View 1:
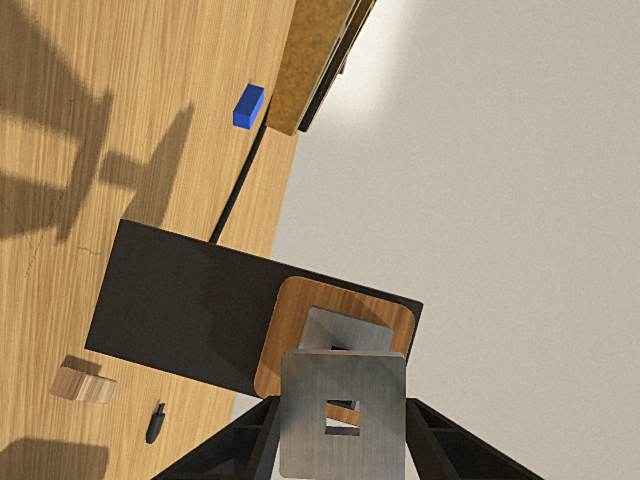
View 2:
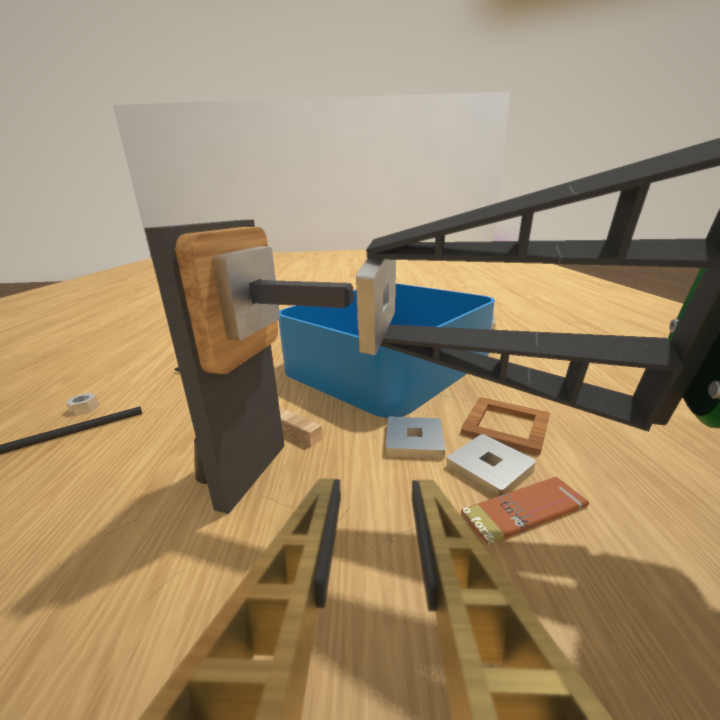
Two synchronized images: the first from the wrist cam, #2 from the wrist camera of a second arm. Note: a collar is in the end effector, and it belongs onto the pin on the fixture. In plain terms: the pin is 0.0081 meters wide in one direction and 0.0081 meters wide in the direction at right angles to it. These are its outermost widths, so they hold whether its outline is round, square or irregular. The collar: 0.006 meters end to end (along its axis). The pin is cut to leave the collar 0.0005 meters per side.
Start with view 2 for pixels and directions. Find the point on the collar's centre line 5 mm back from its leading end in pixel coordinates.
[382, 296]

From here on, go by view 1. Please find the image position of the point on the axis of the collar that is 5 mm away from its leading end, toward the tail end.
[342, 416]

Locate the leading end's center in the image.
[343, 410]

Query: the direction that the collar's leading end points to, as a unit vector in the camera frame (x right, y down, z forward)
[0.09, 0.02, 1.00]

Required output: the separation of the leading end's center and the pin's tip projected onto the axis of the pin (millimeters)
6.9 mm

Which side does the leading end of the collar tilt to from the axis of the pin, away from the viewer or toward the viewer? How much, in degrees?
away, 1.2°

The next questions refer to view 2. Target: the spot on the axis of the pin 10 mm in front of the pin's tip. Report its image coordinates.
[376, 296]

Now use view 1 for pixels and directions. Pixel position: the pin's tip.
[344, 394]

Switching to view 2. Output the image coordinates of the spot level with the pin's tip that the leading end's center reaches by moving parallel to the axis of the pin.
[353, 294]

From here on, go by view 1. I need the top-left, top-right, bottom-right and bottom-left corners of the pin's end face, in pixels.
[338, 383], [355, 388], [350, 406], [333, 401]

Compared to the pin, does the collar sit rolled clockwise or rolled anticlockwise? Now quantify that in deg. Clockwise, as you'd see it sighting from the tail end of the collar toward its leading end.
anticlockwise, 14.9°

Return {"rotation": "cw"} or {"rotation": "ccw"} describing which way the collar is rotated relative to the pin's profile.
{"rotation": "ccw"}

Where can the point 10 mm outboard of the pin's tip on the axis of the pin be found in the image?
[345, 406]

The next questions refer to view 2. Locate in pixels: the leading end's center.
[370, 295]

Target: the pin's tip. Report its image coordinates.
[351, 295]

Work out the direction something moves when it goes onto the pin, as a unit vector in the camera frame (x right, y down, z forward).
[-0.95, -0.09, 0.29]

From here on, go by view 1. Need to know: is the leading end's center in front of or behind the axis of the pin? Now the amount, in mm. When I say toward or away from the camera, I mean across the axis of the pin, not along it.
behind, 2.0 mm

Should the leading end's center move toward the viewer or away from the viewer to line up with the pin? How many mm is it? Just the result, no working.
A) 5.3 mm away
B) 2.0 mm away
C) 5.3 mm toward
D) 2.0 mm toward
D

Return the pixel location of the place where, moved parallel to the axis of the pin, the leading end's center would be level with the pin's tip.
[342, 402]

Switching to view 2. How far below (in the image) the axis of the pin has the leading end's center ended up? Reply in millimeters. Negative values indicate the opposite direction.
-0.5

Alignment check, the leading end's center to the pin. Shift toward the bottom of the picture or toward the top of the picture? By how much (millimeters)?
down, 0.5 mm
